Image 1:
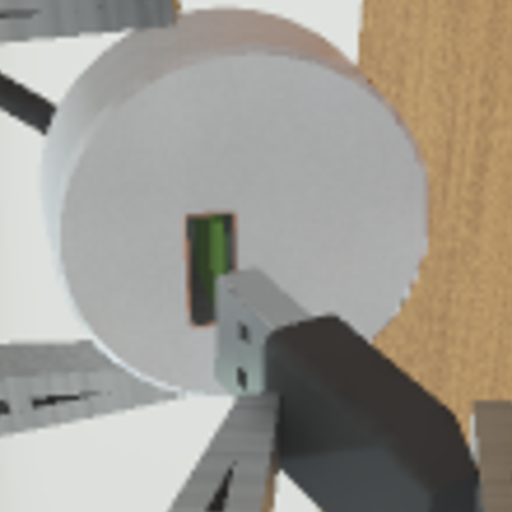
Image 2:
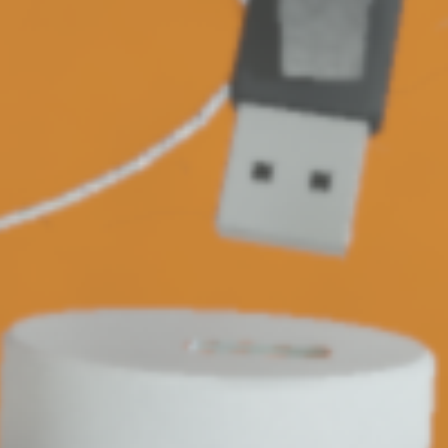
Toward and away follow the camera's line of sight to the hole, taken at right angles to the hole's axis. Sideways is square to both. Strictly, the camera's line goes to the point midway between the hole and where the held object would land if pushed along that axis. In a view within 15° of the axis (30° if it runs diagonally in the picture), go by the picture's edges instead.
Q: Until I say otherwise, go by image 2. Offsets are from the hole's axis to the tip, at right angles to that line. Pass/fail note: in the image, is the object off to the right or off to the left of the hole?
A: Off to the right
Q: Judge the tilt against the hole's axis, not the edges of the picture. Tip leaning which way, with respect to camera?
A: Toward the camera.
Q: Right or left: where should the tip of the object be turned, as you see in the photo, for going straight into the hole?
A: right
